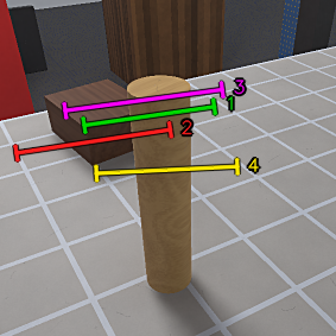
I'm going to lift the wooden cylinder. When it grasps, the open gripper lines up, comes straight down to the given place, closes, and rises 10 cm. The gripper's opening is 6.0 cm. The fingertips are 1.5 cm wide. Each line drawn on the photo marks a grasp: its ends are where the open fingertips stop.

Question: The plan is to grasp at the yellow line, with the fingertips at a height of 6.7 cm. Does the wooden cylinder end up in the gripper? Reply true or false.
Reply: true
